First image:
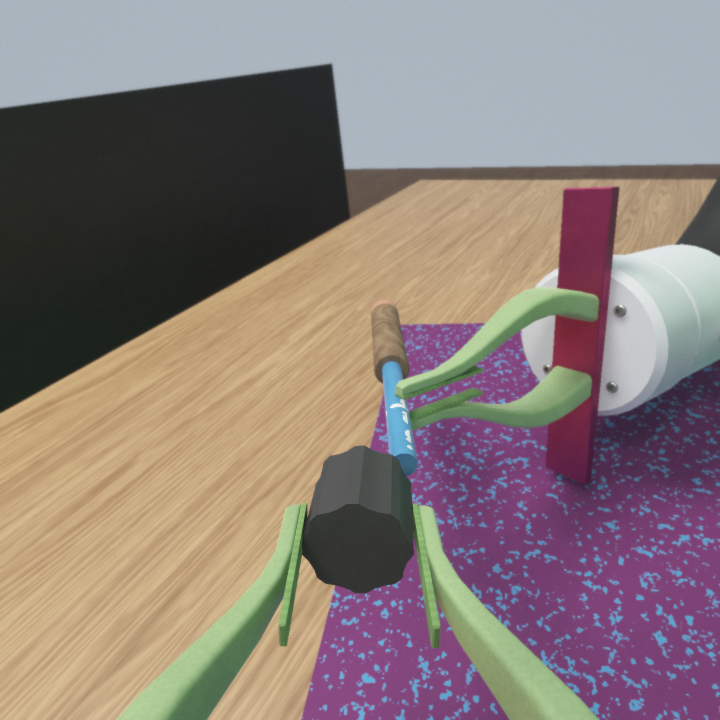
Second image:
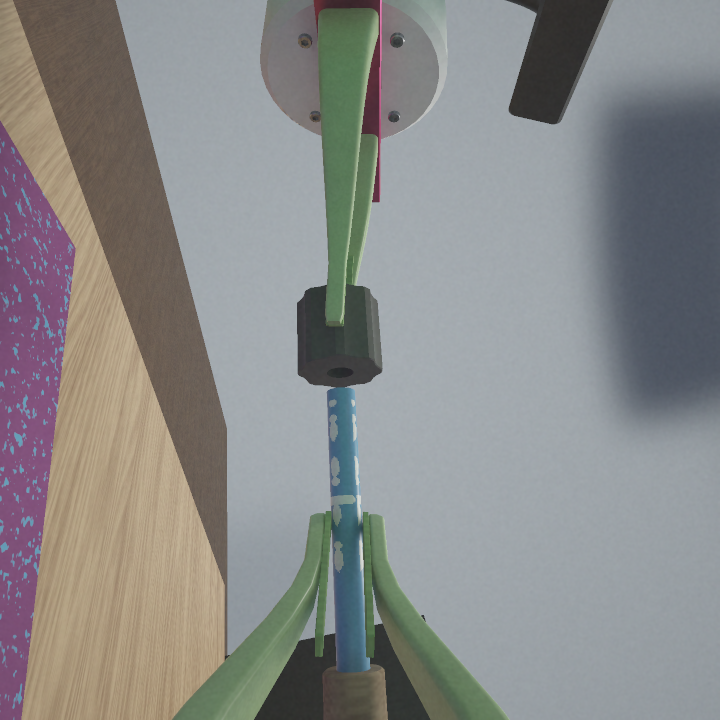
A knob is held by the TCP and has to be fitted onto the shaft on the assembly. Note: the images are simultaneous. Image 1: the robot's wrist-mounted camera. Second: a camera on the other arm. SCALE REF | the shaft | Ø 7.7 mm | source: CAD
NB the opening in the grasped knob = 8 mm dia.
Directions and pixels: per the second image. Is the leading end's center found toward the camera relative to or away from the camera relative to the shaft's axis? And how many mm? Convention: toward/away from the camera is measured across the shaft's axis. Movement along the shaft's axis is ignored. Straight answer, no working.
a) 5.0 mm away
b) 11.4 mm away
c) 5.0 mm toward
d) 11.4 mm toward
b
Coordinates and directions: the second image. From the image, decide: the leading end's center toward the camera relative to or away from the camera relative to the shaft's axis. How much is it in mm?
Away, 11.4 mm
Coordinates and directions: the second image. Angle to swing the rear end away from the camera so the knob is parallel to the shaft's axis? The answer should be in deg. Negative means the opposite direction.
-4
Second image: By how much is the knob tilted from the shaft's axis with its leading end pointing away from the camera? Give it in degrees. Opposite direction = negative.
-4
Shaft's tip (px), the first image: [404, 464]
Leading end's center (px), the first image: [363, 486]
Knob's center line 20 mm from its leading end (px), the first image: [358, 538]
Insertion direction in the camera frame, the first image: [0.02, -0.38, 0.93]
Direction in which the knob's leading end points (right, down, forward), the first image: [0.08, -0.37, 0.92]
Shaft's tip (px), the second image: [340, 391]
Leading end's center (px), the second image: [340, 372]
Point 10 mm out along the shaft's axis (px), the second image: [339, 357]
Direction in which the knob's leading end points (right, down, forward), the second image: [0.05, 0.91, -0.42]
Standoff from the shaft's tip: 9.3 mm
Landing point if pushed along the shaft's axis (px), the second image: [341, 402]
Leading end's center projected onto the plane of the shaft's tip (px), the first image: [363, 466]
